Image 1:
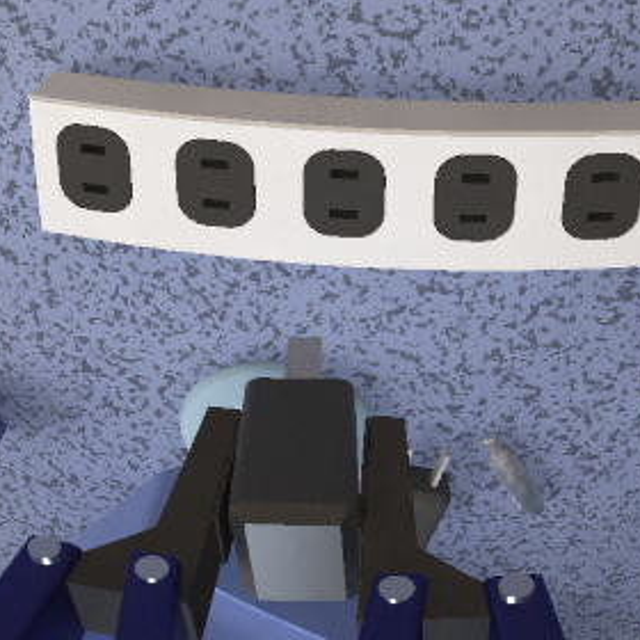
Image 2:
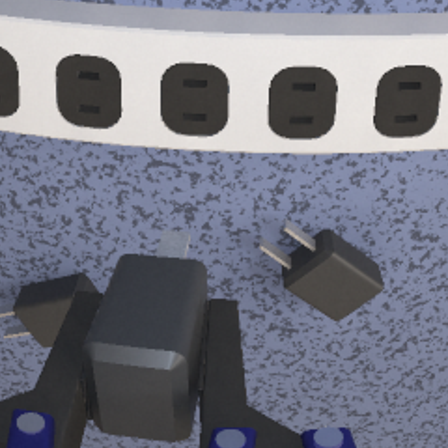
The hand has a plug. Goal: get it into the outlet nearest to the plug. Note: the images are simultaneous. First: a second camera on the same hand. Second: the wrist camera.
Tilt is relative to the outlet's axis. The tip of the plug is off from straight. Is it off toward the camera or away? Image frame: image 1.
toward

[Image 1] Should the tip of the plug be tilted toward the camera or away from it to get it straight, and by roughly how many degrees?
Away from the camera, 1.7°

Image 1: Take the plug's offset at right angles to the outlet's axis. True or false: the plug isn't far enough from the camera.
True

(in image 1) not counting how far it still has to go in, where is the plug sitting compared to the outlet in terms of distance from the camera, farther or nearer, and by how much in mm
nearer, 2.7 mm

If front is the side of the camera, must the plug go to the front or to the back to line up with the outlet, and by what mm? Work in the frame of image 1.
To the back, 2.7 mm.

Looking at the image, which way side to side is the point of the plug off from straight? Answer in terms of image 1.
Left

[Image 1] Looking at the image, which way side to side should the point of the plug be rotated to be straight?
Right

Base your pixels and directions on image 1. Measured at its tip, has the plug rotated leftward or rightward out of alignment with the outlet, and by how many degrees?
Leftward, 4.4°

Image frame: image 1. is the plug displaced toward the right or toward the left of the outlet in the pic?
toward the left

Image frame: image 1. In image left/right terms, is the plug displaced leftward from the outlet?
Yes

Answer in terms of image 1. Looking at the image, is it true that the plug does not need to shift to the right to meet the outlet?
No
